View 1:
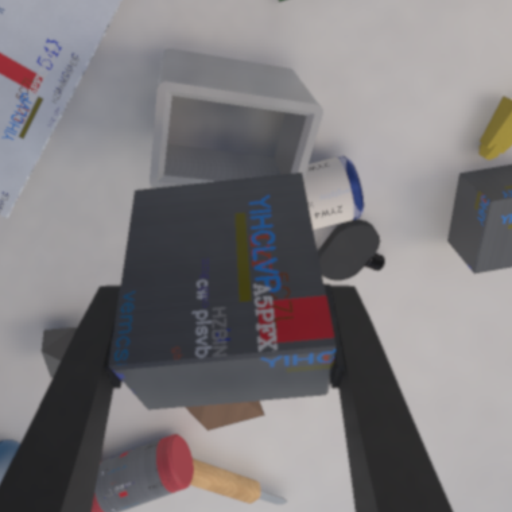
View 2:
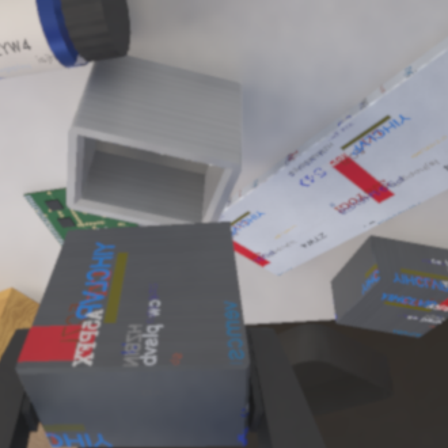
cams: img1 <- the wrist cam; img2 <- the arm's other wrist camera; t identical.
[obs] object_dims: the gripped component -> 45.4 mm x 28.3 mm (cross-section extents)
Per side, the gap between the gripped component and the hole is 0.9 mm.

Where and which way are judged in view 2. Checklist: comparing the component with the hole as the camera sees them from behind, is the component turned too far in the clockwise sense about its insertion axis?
No
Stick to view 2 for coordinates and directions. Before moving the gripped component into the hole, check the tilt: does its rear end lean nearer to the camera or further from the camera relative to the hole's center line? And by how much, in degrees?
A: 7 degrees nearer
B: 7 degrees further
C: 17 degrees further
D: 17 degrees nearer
D
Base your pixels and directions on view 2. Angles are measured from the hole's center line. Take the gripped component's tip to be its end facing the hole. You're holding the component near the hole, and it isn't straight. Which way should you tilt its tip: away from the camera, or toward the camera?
toward
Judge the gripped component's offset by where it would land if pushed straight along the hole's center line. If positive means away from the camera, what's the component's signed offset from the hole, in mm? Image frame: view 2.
-5 mm
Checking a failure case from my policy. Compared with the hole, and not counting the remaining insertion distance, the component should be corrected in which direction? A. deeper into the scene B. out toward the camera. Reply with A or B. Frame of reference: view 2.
A
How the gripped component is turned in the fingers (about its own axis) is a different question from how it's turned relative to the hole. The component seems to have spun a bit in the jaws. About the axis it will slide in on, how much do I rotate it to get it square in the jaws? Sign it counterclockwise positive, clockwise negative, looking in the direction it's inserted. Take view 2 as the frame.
-6°
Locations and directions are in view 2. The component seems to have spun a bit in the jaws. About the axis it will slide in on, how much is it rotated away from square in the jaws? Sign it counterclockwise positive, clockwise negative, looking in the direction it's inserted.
6°
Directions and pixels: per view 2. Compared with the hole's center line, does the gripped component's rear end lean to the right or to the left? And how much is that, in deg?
right, 1 degree
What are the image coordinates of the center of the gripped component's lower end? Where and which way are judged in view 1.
(224, 212)
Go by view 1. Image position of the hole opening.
(234, 148)
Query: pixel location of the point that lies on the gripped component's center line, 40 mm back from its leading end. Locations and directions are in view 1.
(228, 342)
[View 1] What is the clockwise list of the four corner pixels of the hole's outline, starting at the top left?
(171, 97), (308, 117), (287, 191), (163, 177)
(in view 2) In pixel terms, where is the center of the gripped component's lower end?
(153, 264)
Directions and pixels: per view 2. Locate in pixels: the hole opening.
(147, 188)
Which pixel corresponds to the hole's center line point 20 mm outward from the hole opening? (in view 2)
(139, 232)
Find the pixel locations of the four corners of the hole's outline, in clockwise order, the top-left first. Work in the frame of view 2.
(83, 140), (225, 172), (201, 228), (79, 202)
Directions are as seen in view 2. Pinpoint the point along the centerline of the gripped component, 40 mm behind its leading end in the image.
(142, 373)
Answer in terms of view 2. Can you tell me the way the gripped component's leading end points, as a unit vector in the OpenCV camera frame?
[0.05, -0.61, 0.79]
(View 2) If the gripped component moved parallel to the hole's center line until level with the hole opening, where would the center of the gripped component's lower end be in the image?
(165, 181)
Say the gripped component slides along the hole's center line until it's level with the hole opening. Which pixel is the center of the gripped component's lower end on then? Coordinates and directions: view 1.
(216, 159)
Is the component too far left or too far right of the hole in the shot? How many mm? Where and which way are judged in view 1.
Left, 7 mm
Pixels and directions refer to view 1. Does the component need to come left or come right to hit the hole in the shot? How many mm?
Right, 7 mm
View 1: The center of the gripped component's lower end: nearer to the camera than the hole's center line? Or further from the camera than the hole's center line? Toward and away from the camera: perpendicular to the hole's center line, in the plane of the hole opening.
further
